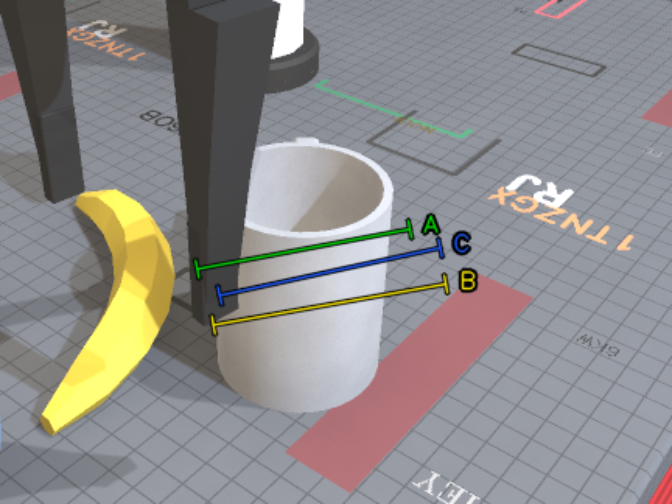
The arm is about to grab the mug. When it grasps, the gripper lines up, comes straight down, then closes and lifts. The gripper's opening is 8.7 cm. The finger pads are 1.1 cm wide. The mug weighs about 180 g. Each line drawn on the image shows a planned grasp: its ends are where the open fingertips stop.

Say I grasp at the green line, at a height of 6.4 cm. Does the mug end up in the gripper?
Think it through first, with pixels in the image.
Open fingertips: [197, 269] and [409, 229]
Way in: clear.
The fingers overlap it by 2.2 cm from their tips.
Width at the pads: 6.8 cm
Once gripped, the pads press on it head-on.
Weight: about 180 g
Center of mass: [300, 276], 1.7 cm horizontally from the middle of where it's gripped
The pads can hold that.
Answer: Yes
